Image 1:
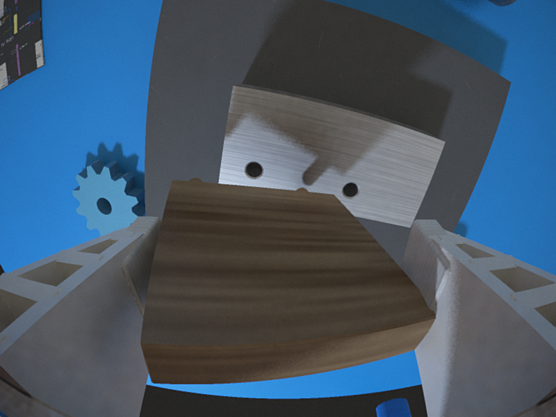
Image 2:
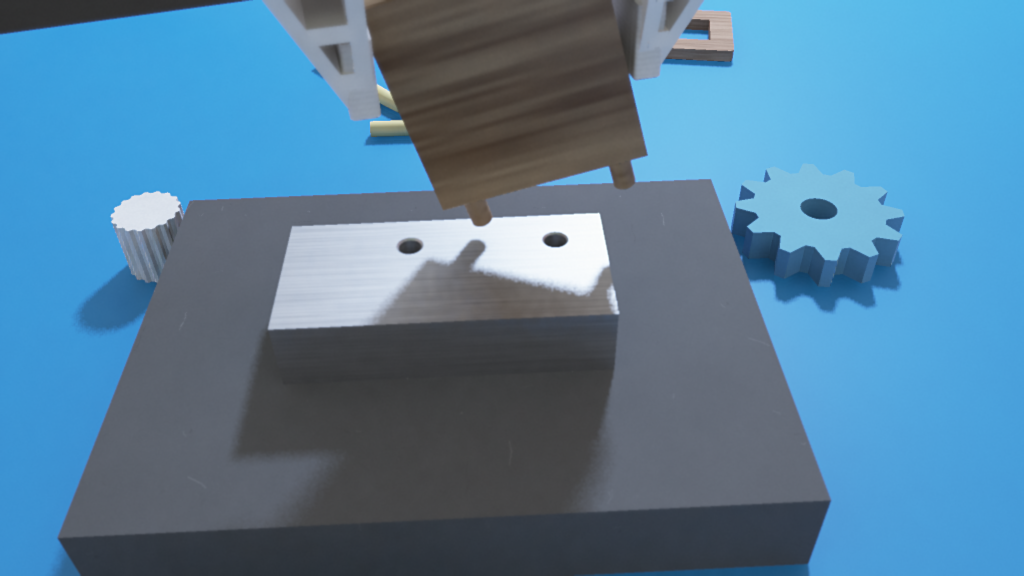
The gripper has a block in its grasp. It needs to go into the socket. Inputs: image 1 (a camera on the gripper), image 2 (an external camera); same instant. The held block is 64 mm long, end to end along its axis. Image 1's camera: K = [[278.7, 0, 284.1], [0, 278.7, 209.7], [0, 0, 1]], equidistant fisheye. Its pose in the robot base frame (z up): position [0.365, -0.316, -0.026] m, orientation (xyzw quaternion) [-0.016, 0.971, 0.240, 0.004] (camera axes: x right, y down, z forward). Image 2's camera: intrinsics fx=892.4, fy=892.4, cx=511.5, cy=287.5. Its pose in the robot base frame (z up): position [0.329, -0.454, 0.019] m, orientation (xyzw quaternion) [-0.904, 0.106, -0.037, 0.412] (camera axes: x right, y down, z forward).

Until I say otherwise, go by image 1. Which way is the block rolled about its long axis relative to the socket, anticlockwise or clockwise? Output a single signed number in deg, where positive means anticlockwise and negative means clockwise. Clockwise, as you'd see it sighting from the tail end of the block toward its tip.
0

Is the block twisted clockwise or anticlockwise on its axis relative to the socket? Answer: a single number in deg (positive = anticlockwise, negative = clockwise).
0

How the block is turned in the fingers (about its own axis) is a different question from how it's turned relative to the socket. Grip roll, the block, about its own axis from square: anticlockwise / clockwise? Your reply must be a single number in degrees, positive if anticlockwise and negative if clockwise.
-12

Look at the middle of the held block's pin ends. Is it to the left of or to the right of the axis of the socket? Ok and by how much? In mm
18.3 mm left

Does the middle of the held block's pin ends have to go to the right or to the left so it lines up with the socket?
right
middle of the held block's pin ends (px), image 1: (250, 189)
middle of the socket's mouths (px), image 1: (303, 180)
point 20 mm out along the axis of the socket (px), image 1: (306, 205)
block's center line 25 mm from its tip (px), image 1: (264, 228)
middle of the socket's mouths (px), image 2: (482, 242)
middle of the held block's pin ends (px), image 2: (553, 202)
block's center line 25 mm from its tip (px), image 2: (525, 121)
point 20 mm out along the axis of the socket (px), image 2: (479, 176)
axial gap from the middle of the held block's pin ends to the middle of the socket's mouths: 8.7 mm
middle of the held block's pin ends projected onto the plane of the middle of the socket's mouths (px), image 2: (552, 230)
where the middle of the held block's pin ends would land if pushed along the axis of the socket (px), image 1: (253, 179)
